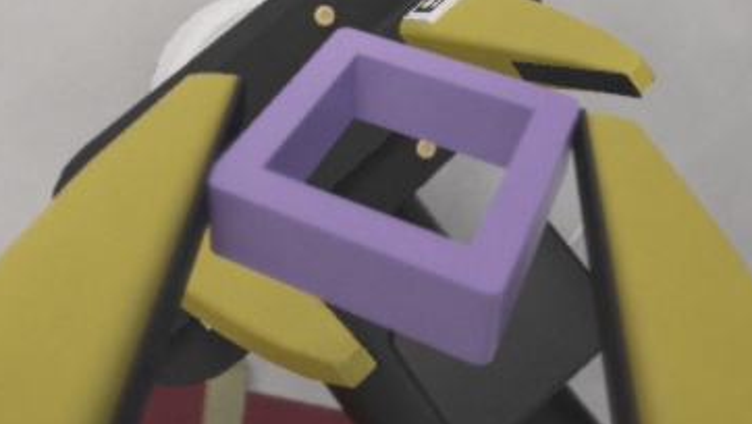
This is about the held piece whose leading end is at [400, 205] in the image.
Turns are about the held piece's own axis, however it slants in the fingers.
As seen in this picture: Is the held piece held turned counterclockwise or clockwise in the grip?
Clockwise
